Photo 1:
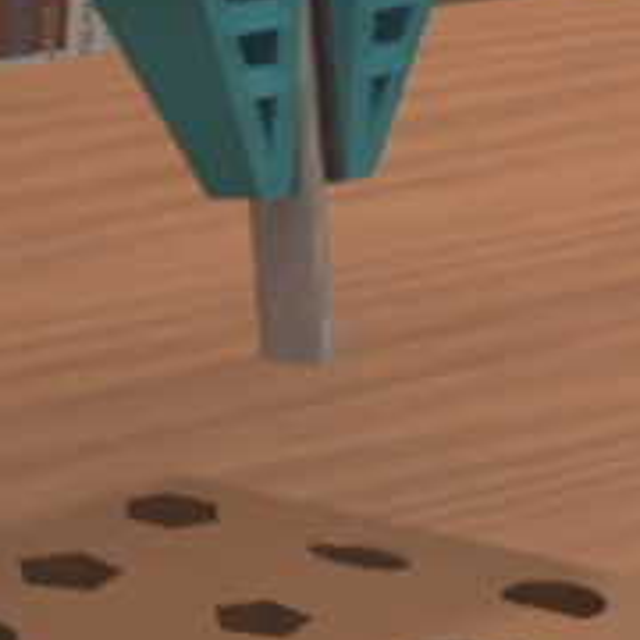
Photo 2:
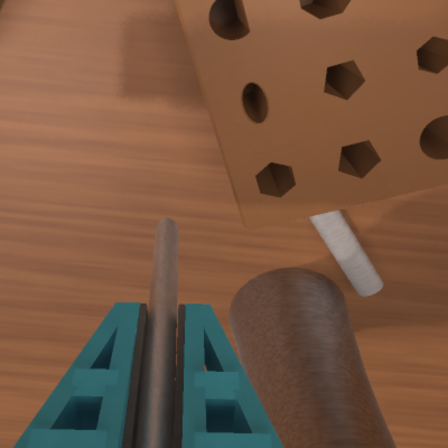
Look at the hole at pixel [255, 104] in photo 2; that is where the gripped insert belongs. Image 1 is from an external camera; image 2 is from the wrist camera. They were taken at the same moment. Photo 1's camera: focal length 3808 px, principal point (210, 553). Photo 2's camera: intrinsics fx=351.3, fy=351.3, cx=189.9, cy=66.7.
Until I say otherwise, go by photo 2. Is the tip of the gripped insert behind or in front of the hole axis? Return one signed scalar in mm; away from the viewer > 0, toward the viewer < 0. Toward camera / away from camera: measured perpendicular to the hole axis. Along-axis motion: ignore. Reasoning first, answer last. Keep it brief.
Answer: Photo 2: tip at (167, 233), hole at (255, 104)
Photo 1: tip at (298, 357), hole at (358, 554)
Let g be the gap along the axis, d the offset away from photo 2's camera, and s the offset to the right in photo 2
s ≈ -22.6 mm
In photo 2 it looks 18.8 mm out along the axis: 0.41 g + 0.86 d + 0.31 s = 18.8
In photo 1 it looks 20.0 mm out along the axis: 0.93 g + 0.21 d - 0.29 s = 20.0
Solving: g = 8.6 mm, d = 25.9 mm
Answer: 25.9
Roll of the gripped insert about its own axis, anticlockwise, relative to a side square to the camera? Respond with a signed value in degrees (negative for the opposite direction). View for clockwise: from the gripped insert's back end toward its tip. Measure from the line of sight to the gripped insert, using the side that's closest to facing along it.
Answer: 3
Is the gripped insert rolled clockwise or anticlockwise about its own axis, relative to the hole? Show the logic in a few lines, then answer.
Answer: Across its tip, its midline runs from (155, 233) to (178, 233)
Matched to the hole, that would run from (156, 235) to (178, 231)
So it's rolled about 17° clockwise
Answer: Clockwise
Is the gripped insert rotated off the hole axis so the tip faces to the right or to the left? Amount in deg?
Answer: 0 degrees
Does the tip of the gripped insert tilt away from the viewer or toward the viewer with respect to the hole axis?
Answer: Toward
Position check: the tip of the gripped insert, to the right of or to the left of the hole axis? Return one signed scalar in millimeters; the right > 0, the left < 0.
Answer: -22.6
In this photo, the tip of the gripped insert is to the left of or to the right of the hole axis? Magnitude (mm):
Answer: Left, 22.6 mm
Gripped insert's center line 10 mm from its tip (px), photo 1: (291, 263)
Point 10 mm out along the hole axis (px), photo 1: (364, 456)
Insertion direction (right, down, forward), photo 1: [-0.05, 0.93, 0.36]
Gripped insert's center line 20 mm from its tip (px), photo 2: (161, 331)
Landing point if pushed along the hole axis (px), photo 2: (169, 208)
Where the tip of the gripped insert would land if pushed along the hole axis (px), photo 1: (294, 436)
